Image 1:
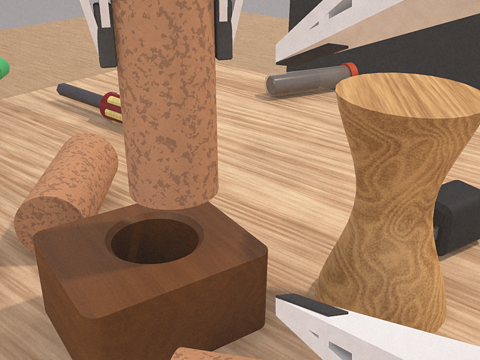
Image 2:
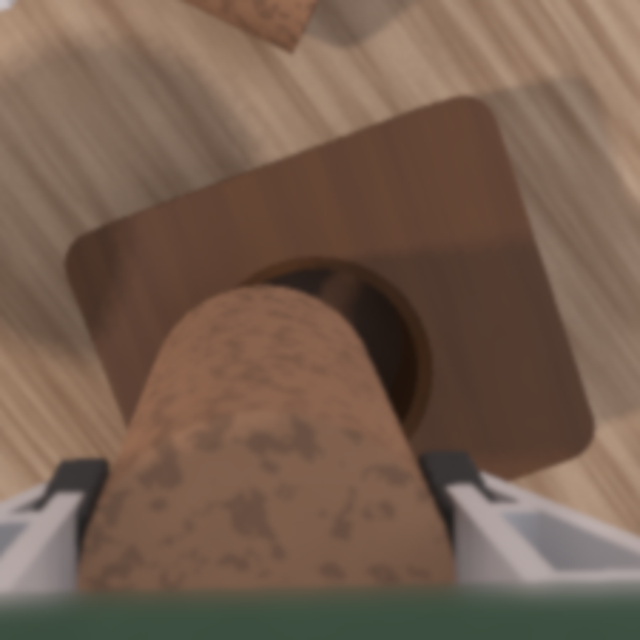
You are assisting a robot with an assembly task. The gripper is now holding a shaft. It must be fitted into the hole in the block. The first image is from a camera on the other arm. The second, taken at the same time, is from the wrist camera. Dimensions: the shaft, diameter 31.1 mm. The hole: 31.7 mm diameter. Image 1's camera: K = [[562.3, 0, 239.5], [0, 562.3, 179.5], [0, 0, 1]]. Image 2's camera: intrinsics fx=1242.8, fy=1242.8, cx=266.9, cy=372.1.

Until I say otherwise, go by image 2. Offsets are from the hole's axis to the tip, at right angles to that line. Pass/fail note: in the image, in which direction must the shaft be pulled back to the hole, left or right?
Right

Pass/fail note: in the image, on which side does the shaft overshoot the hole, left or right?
Left

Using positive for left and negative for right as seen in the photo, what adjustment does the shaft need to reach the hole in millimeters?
-7.8 mm

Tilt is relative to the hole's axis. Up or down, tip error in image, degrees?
Up 2°
